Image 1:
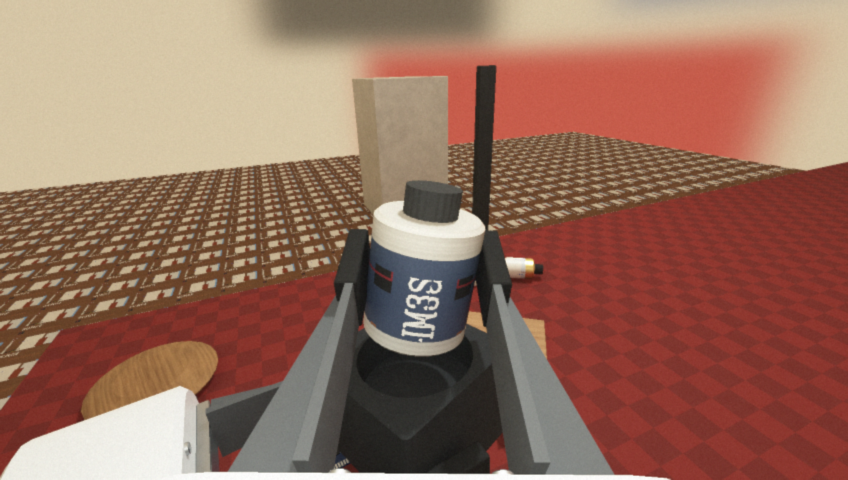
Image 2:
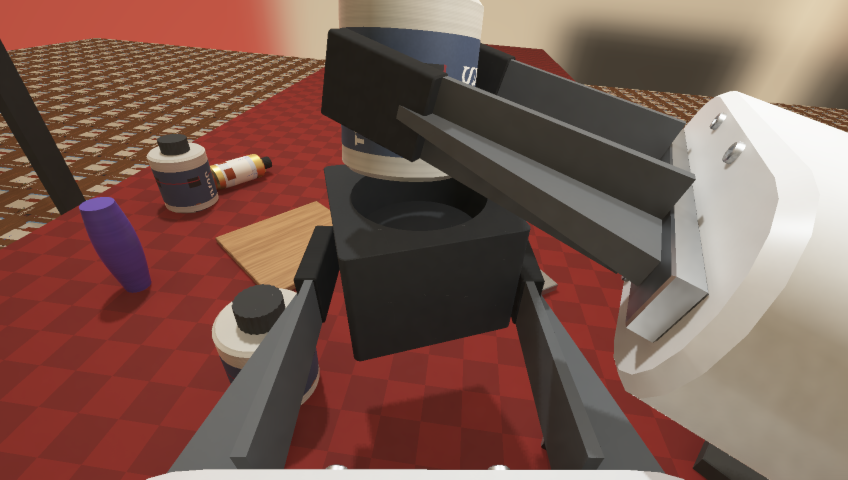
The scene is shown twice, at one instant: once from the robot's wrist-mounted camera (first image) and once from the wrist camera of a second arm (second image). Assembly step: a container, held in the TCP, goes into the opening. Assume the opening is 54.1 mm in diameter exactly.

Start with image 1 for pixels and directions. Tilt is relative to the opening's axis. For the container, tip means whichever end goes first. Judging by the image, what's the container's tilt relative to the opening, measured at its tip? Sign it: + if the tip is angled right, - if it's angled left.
-11.9°
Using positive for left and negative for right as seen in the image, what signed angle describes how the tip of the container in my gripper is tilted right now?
11.9°
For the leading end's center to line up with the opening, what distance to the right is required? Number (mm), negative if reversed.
-0.7
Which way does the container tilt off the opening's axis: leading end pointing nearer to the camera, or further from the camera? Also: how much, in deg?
2.0° nearer
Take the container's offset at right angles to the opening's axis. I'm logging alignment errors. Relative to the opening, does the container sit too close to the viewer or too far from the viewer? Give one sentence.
It sits too far from the viewer.
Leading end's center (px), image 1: (413, 327)
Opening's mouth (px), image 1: (414, 353)
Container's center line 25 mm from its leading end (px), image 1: (420, 279)
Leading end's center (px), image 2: (404, 166)
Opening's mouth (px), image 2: (419, 192)
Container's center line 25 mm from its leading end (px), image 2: (407, 97)
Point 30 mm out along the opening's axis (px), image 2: (419, 116)
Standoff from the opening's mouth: 9.5 mm
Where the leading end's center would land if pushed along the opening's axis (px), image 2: (404, 187)
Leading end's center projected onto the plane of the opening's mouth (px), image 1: (415, 343)
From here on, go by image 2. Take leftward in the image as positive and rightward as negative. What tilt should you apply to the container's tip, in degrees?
-3.5°
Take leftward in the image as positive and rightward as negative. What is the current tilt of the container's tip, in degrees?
3.5°
